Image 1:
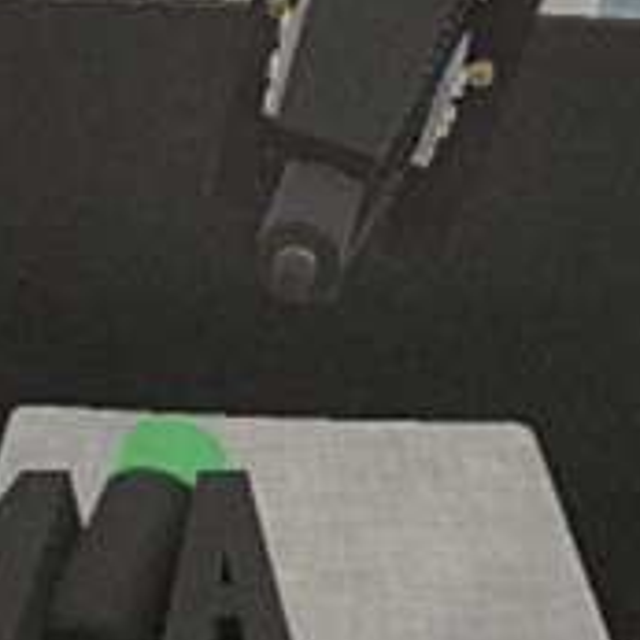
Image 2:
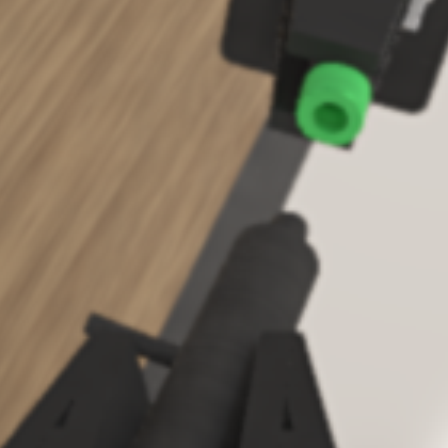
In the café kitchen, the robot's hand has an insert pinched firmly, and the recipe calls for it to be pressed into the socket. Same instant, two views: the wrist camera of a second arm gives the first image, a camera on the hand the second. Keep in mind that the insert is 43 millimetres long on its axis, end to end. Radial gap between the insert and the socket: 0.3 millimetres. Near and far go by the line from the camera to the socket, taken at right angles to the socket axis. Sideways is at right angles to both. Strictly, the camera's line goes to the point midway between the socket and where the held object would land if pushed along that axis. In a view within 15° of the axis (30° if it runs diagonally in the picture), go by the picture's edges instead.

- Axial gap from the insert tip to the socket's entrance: 28.4 mm
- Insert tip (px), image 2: [292, 223]
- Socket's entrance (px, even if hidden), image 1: [177, 453]
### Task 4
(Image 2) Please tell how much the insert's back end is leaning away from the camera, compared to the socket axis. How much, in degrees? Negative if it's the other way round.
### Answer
3
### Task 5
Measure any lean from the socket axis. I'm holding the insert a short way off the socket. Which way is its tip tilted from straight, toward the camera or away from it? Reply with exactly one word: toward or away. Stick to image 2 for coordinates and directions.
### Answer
toward
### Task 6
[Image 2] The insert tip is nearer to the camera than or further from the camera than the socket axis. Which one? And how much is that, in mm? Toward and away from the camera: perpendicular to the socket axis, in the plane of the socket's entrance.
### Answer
3.9 mm nearer
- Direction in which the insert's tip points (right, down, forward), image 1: [-0.05, 0.26, -0.96]
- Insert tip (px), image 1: [289, 287]
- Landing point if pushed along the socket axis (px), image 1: [223, 470]
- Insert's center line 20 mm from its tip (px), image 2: [235, 350]
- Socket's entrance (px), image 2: [330, 118]
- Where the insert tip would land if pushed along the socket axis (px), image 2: [326, 91]
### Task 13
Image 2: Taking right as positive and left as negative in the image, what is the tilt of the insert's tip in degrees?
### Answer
7°
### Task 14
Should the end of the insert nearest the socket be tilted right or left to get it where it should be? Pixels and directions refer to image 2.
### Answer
left
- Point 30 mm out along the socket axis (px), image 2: [295, 262]
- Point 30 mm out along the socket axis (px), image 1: [254, 264]
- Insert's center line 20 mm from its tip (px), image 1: [314, 208]
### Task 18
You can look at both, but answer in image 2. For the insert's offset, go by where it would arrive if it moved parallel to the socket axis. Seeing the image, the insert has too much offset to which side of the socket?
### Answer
The left
